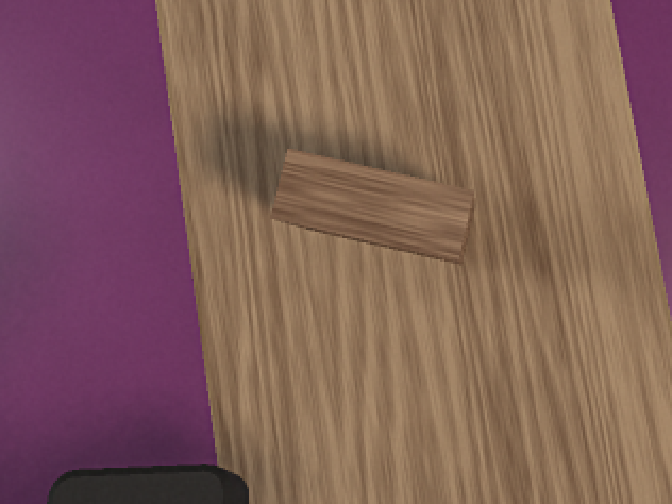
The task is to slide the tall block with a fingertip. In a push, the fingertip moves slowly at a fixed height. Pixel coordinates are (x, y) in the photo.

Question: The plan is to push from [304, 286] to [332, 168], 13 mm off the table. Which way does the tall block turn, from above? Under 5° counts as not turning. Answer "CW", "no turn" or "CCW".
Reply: CW
